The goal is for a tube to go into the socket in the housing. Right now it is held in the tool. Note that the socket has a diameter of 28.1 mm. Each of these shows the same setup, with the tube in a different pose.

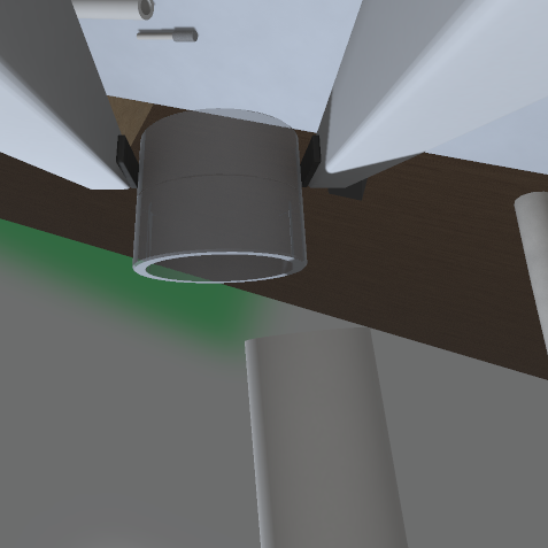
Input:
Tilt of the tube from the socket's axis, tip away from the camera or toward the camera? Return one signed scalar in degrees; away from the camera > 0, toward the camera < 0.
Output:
0
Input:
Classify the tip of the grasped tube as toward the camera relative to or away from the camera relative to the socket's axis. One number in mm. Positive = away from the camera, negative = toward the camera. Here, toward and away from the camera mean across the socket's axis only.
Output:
10.0
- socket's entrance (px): (220, 269)
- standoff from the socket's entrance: 11.6 mm

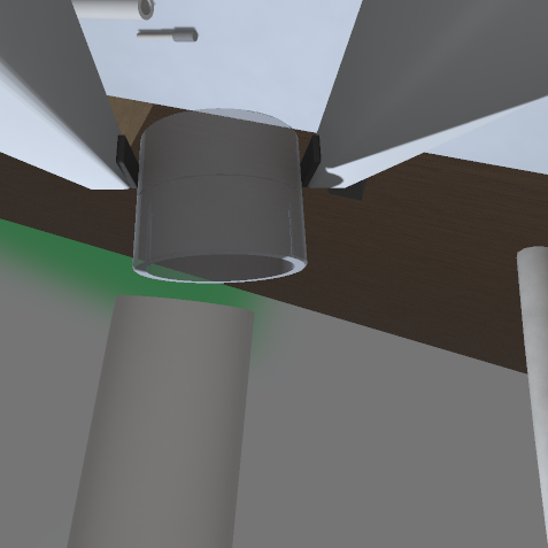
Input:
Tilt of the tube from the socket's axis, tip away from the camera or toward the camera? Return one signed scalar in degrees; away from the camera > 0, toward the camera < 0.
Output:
-3
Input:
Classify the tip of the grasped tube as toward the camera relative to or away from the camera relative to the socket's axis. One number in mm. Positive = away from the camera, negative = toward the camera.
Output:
-2.4
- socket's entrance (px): (220, 269)
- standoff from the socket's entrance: 6.6 mm
